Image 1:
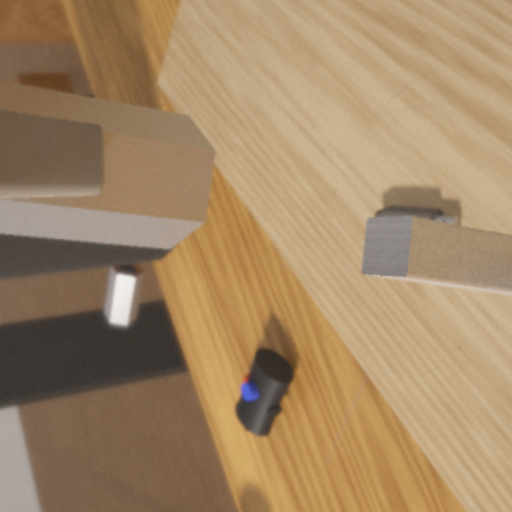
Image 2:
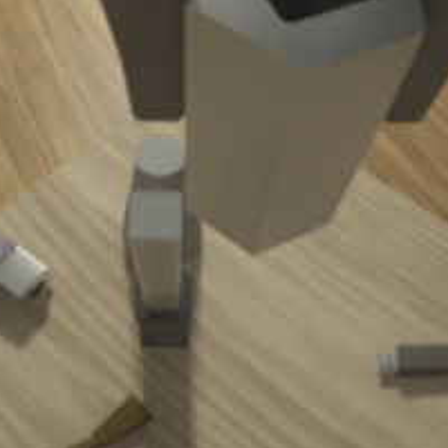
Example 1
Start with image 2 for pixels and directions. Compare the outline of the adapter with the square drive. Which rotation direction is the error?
Counterclockwise

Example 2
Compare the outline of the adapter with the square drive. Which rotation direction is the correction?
Clockwise

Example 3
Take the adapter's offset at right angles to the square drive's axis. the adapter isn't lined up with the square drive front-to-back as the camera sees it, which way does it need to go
back, away from the camera

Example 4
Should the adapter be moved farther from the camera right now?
Yes

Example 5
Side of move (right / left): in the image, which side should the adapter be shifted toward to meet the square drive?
Left

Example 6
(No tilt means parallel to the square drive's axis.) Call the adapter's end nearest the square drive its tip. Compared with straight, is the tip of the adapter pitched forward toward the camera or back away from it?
The tip is pitched forward toward the camera.

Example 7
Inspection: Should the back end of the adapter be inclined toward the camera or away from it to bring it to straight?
The back end should be inclined 2° toward the camera.
